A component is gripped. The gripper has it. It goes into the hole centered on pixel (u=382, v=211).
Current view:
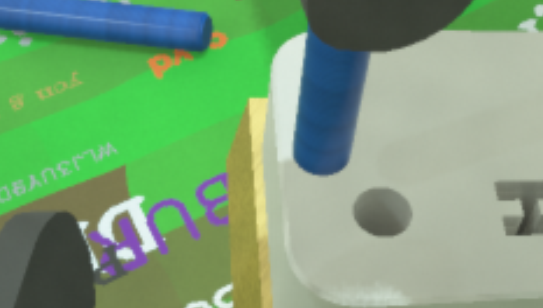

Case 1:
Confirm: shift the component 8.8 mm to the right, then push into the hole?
Not yet. Swing the component's rear end 3 degrees further from the camera, pivoting on its tip. Then make that move, and guide it straight in.
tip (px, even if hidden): (321, 154)
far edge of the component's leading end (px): (325, 135)
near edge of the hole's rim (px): (377, 236)
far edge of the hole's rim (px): (387, 188)
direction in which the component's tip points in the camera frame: [-0.19, 0.63, 0.75]
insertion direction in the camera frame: [-0.20, 0.66, 0.72]

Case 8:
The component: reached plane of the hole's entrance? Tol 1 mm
no
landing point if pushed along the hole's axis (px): (313, 196)
